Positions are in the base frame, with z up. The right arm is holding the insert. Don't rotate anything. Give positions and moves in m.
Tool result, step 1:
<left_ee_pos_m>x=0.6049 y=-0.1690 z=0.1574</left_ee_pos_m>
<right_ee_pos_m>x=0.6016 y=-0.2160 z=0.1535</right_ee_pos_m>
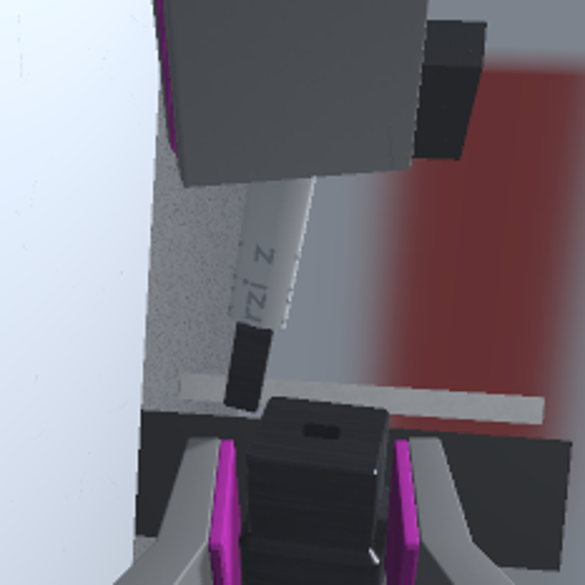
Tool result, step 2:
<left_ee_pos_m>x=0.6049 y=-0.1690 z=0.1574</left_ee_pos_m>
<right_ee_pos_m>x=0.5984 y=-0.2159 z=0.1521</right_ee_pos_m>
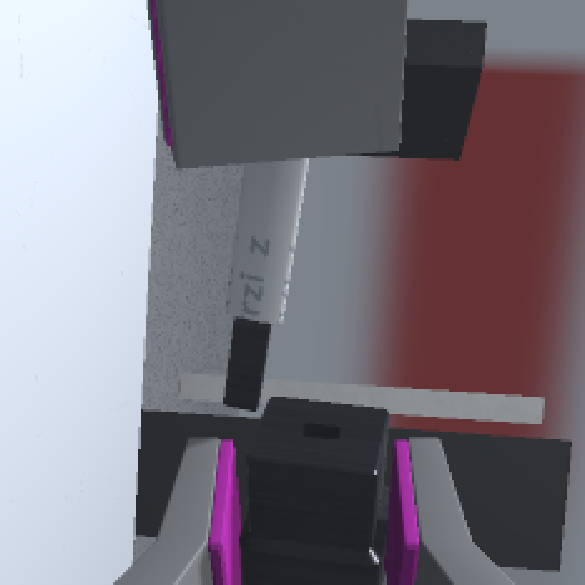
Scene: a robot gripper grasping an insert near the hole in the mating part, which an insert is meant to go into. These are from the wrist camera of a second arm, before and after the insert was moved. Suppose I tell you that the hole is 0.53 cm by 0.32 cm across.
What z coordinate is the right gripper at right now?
0.1521 m
